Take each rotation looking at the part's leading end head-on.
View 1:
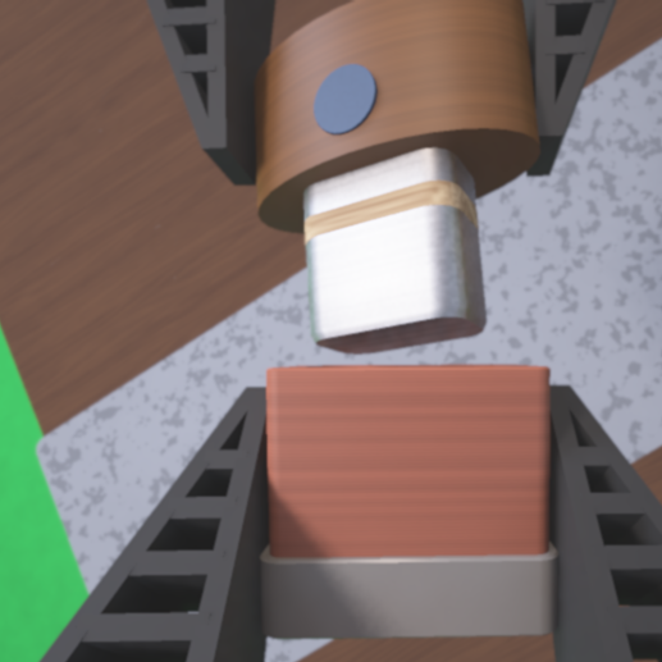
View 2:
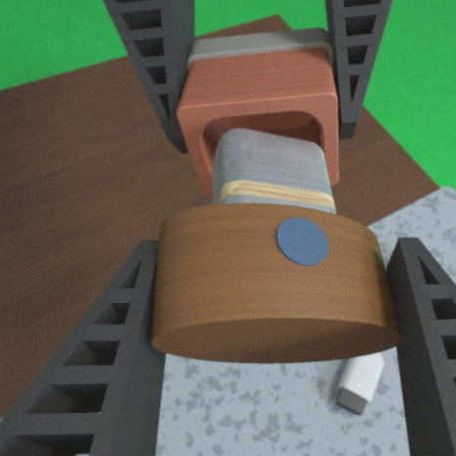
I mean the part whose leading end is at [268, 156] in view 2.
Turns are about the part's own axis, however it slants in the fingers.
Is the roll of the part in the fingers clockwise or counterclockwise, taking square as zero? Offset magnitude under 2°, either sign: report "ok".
Counterclockwise

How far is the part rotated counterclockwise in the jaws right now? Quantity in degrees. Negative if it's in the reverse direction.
+20
